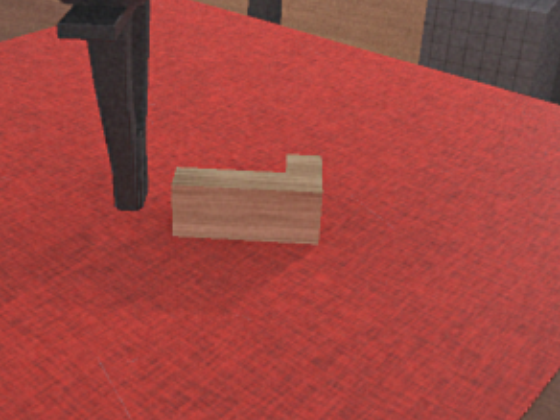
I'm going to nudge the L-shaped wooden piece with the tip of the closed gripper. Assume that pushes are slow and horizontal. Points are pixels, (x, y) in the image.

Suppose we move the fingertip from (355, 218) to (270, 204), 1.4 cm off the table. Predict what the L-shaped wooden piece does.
It slides along with almost no turn.
